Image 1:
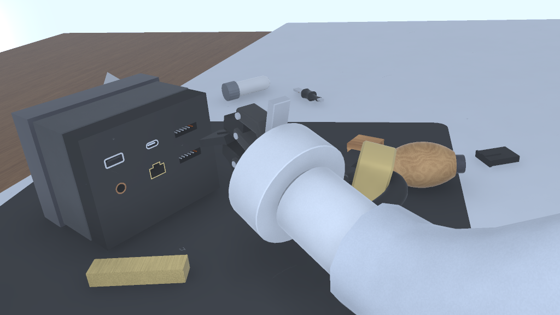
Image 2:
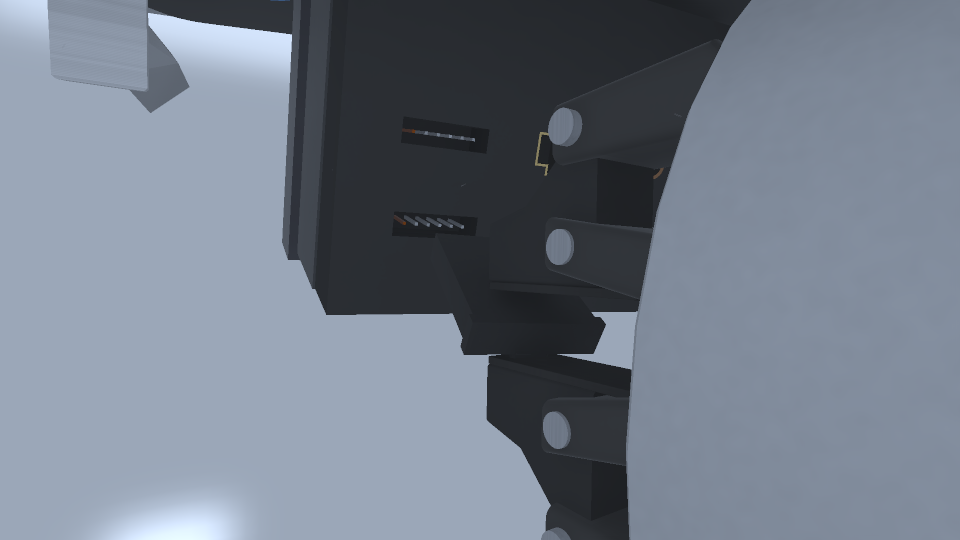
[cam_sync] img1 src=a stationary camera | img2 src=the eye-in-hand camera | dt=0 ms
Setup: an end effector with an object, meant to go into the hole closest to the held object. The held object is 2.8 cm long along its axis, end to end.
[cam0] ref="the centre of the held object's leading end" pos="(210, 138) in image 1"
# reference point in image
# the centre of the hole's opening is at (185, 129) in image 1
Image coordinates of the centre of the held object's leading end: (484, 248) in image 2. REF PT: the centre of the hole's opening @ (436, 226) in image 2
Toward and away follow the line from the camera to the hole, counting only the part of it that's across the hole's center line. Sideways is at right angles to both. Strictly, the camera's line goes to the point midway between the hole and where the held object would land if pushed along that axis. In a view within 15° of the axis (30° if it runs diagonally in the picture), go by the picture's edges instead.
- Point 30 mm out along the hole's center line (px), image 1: (212, 137)
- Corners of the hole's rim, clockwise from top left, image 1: (174, 131), (196, 121), (197, 128), (175, 138)
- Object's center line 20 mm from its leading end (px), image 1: (228, 135)
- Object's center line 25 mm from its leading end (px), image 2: (530, 327)
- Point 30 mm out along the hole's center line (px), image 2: (487, 256)
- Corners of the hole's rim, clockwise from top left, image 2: (394, 211), (477, 217), (474, 240), (391, 235)
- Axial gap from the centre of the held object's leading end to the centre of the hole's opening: 2.8 cm
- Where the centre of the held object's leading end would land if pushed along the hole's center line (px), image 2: (437, 222)
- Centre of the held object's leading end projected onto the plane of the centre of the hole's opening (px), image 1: (185, 131)

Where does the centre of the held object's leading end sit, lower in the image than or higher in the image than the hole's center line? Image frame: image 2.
Higher

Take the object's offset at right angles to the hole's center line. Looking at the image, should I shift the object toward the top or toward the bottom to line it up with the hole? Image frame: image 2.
Shift it toward the bottom of the image.

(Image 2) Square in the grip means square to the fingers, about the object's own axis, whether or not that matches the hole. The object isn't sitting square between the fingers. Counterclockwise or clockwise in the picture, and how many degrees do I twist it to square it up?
Counterclockwise, 2°
